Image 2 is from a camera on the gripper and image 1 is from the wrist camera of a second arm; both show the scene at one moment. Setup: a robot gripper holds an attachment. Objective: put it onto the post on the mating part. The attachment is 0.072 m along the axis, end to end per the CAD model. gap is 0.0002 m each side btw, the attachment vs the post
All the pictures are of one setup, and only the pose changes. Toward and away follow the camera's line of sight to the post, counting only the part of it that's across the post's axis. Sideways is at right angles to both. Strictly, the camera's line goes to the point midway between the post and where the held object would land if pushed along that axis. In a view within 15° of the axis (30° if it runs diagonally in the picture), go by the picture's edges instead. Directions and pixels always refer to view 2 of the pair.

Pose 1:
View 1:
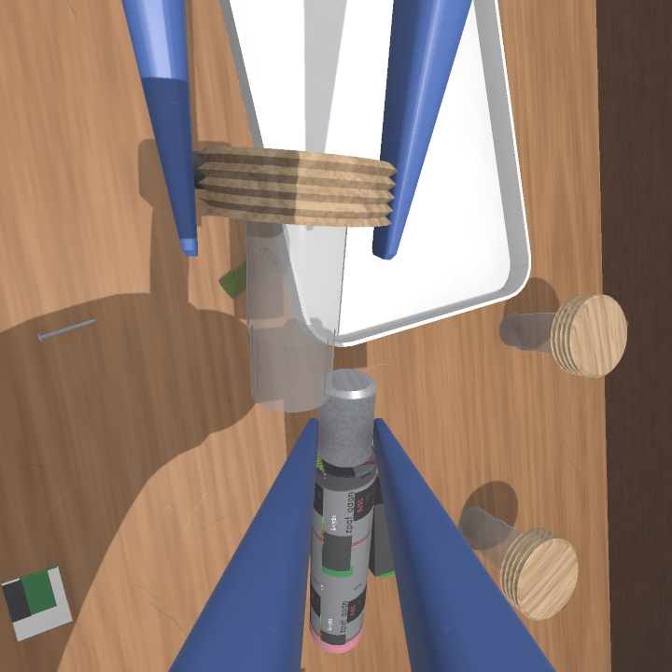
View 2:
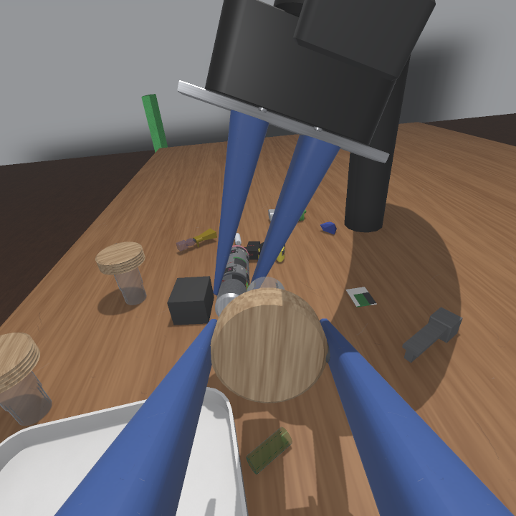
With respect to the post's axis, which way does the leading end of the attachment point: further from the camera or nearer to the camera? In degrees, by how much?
0 degrees

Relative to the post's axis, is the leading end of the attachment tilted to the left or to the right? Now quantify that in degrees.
Right, 3 degrees
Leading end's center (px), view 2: (265, 295)
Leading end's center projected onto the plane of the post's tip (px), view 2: (265, 292)
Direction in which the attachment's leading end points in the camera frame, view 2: [0.01, -0.26, 0.97]

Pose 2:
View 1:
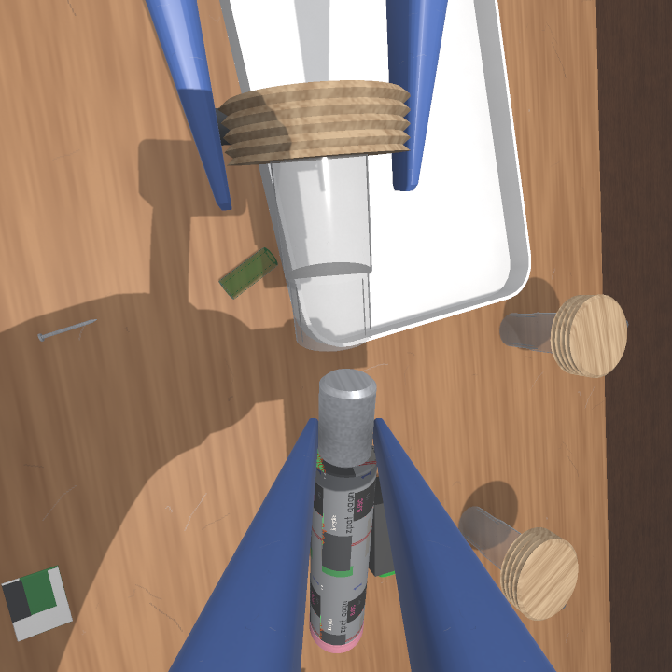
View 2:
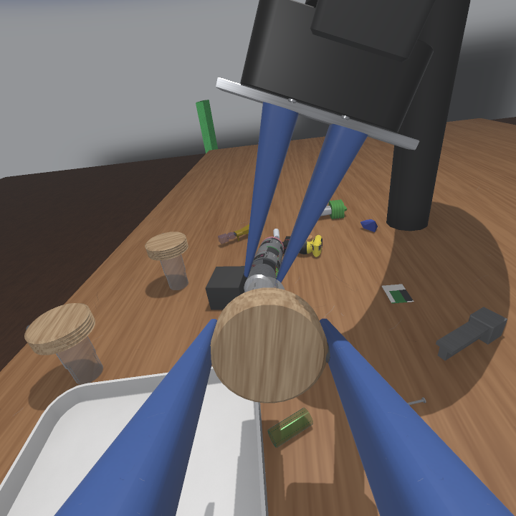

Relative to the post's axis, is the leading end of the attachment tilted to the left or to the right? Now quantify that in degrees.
Left, 6 degrees
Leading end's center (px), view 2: (265, 295)
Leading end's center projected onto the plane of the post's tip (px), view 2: (268, 284)
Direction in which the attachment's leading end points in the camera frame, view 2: [0.01, -0.26, 0.97]

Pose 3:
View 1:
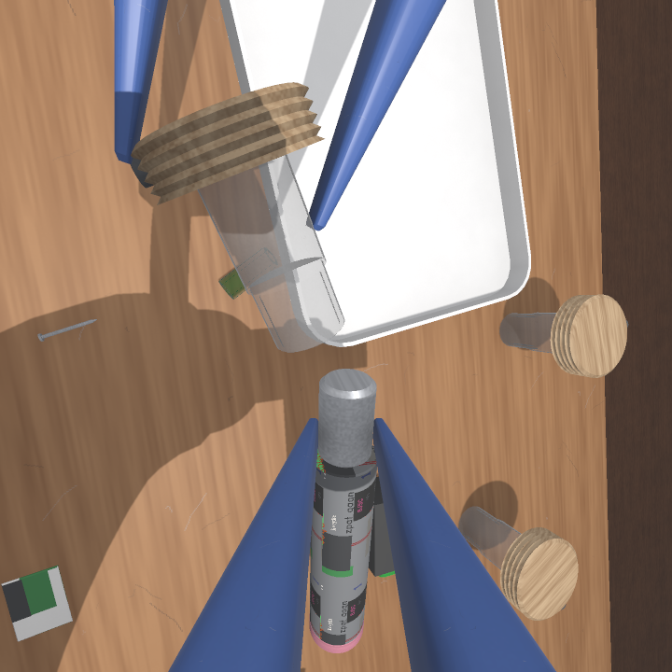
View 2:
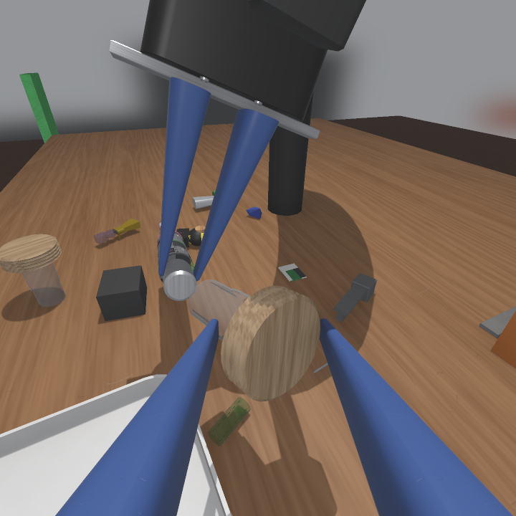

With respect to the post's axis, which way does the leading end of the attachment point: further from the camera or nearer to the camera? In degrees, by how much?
Nearer, 6 degrees

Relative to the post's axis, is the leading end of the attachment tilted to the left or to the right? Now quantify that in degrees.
Left, 21 degrees
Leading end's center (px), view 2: (206, 299)
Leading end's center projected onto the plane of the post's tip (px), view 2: (202, 288)
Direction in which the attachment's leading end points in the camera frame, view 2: [-0.64, -0.23, 0.73]

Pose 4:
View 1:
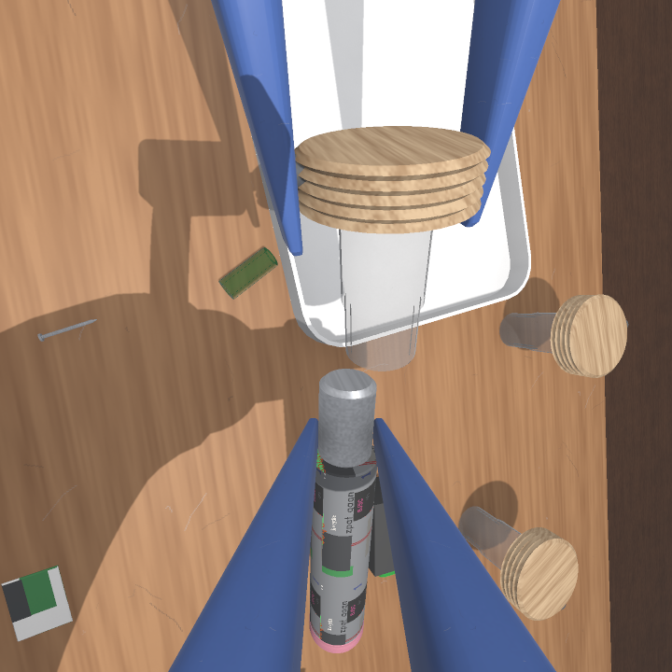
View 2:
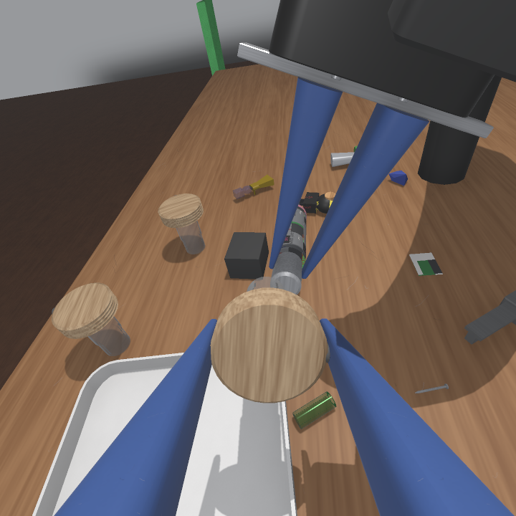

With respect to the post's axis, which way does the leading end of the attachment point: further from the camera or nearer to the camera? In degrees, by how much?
Further, 14 degrees

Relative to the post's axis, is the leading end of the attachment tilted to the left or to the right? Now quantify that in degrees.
Left, 6 degrees
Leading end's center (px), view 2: (265, 295)
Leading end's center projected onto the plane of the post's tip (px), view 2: (268, 285)
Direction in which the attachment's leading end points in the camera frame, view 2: [0.01, -0.26, 0.97]

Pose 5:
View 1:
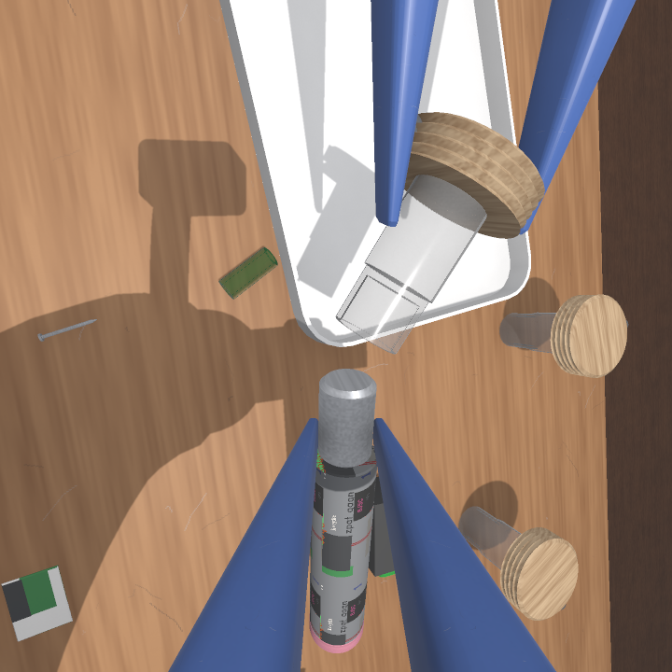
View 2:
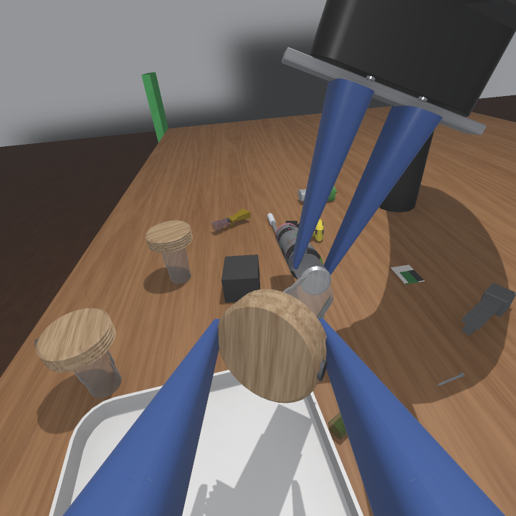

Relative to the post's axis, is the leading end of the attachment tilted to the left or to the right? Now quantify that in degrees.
Right, 28 degrees
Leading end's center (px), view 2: (313, 292)
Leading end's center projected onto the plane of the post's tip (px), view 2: (307, 282)
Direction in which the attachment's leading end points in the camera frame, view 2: [0.48, -0.30, 0.83]

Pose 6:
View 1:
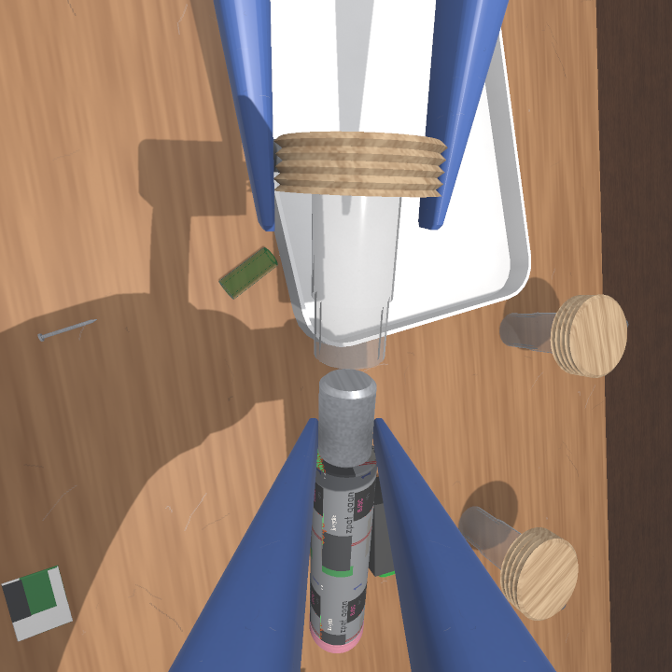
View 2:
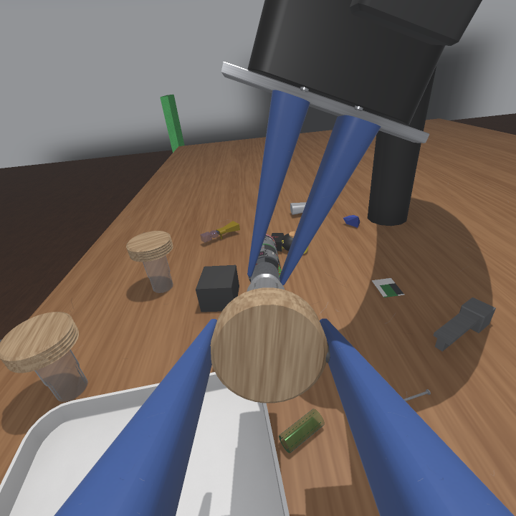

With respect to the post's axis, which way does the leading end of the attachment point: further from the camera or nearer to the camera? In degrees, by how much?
0 degrees

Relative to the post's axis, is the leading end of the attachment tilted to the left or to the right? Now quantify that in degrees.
0 degrees
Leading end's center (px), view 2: (265, 295)
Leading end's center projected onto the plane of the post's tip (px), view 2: (265, 289)
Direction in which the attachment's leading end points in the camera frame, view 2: [0.01, -0.25, 0.97]
